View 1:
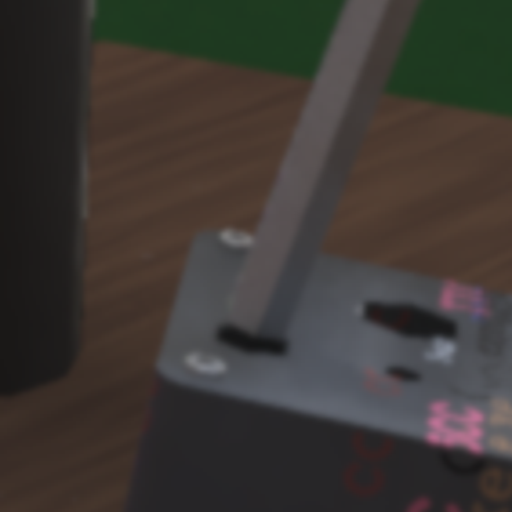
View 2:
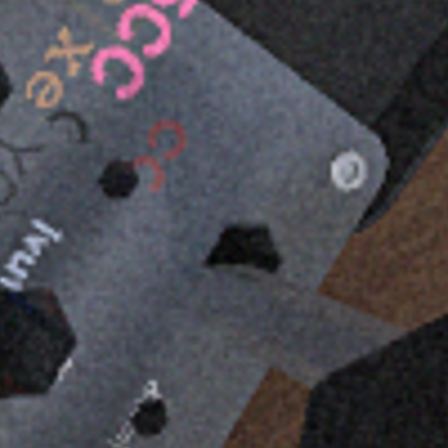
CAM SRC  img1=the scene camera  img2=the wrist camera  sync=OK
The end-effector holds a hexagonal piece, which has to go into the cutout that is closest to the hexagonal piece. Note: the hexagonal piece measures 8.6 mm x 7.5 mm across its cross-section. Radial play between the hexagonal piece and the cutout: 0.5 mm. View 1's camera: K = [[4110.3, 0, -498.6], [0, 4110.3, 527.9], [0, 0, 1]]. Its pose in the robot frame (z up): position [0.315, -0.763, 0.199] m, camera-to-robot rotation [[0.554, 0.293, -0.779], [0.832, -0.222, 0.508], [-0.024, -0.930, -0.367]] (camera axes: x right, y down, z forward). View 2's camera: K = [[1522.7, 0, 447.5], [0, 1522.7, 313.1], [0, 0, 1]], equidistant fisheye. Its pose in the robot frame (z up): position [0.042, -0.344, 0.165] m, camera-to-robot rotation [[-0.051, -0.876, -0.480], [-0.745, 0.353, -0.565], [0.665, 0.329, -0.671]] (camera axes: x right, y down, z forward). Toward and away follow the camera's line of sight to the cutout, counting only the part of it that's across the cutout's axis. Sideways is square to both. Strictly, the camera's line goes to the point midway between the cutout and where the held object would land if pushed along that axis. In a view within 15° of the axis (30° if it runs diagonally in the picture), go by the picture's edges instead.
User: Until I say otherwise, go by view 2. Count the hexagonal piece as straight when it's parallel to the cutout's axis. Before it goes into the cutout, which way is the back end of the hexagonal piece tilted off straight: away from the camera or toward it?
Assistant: The back end is tilted 7° toward the camera.
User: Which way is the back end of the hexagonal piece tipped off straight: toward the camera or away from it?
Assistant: The back end is tipped toward the camera.
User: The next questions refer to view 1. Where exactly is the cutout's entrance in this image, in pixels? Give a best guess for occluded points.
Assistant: (251, 339)
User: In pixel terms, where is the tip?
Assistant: (255, 323)
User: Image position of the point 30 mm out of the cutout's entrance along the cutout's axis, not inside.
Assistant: (306, 108)
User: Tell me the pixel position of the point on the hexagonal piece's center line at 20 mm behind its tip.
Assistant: (312, 178)
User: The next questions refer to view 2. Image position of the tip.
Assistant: (227, 297)
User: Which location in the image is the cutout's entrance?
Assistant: (244, 262)
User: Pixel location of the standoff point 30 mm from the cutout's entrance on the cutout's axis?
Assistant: (383, 332)
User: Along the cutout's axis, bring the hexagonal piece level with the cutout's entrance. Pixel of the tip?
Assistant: (224, 295)
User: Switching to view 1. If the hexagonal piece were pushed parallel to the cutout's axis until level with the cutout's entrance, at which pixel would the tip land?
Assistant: (253, 328)
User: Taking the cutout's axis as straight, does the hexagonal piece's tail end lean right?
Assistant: yes
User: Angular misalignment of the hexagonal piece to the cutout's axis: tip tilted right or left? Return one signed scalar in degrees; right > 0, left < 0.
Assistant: -8
